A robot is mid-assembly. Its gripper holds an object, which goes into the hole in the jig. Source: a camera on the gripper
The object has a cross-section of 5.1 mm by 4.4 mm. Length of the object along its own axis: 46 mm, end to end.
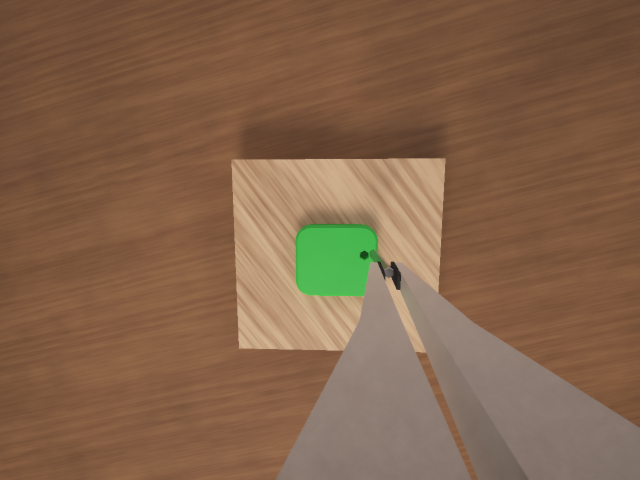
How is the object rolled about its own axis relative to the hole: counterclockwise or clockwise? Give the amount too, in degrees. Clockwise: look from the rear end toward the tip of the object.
Unclear from this view: probably between 9 degrees clockwise and 21 degrees counterclockwise. A closer look or another angle would help.
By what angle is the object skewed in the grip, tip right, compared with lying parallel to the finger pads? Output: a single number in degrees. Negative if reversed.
-3
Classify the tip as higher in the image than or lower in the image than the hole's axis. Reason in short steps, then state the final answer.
Tip at [373, 253], hole at [364, 255]
Gap along the axis ≈ 13.2 mm
Pushed straight in, it lands at [370, 249]
Its miss has a component of 5.8 px toward the top of the picture
Scale that way ≈ 1.57 px/mm
Offset = 5.8 / 1.57 = 3.7 mm
Answer: Higher
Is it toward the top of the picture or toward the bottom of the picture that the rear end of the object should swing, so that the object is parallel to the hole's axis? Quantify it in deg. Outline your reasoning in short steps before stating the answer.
Tip at [373, 253]
30 mm back along its center line: [382, 264]
If it were straight, that would be at [379, 264]
The difference has a component of 0.0 px toward the top of the picture
At about 1.98 px/mm, that's 0.0 / 1.98 = 0.0 mm
Its rear end leans asin(0.0 / 30) = 0° that way
Answer: 0 degrees
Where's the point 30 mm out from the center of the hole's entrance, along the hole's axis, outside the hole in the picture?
[369, 265]
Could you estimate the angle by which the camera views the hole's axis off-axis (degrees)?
12 degrees
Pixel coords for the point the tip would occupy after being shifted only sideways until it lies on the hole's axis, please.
[366, 259]
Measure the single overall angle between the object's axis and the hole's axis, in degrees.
2 degrees
